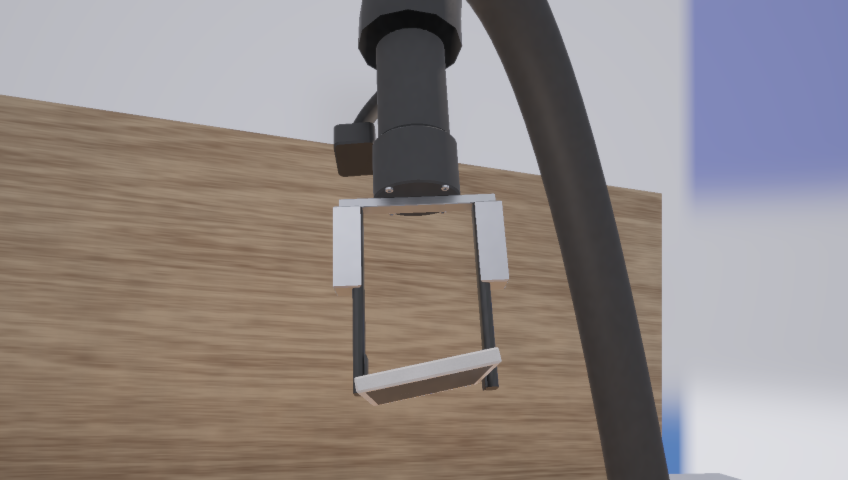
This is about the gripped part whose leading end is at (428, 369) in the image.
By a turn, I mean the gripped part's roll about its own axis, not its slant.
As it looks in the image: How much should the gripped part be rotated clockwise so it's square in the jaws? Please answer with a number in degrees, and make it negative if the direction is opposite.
9

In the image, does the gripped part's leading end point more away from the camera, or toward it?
toward
